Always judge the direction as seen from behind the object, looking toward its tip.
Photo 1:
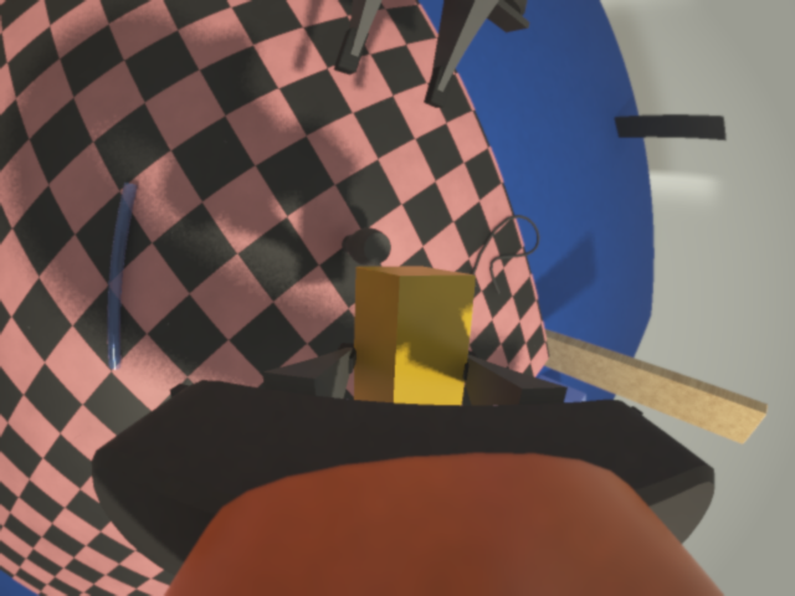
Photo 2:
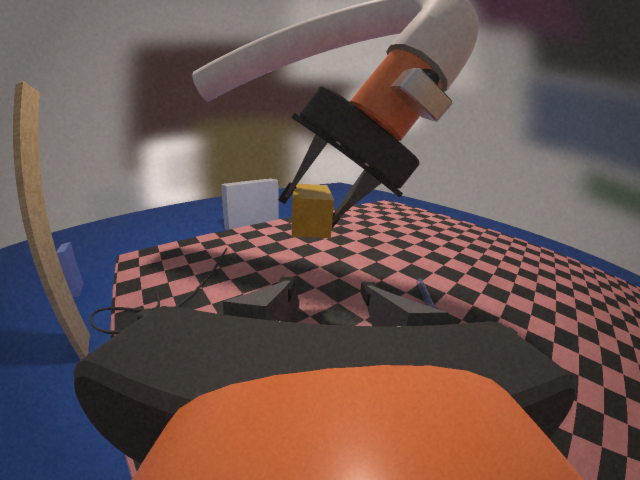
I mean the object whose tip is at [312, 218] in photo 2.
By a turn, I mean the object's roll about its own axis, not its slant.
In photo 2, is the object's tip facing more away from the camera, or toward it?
Toward

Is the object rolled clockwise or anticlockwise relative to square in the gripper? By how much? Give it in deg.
Clockwise, 32°
